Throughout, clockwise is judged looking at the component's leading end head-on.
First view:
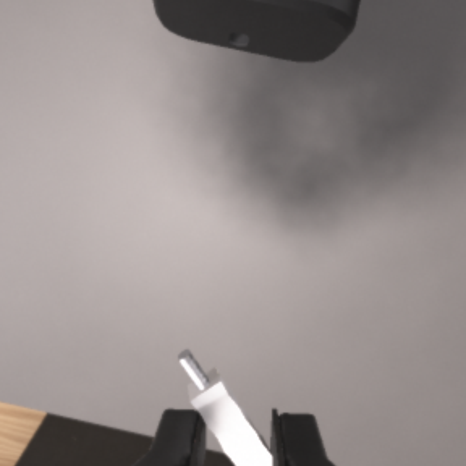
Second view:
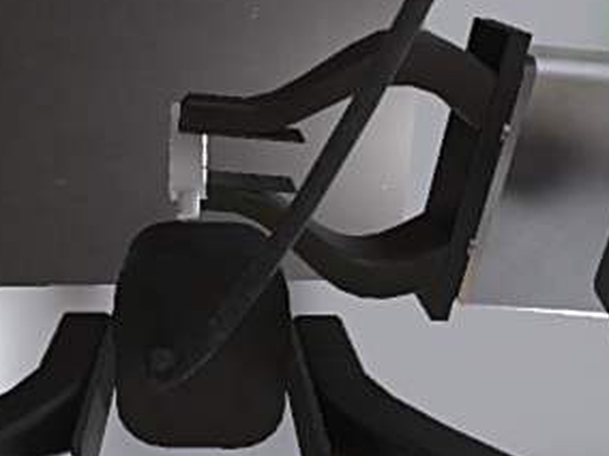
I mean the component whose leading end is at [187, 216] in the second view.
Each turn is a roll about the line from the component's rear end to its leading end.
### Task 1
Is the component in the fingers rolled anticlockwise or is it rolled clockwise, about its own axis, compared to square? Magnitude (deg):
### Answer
11.0° anticlockwise

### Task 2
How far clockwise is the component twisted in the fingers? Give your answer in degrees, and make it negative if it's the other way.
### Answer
-11.0
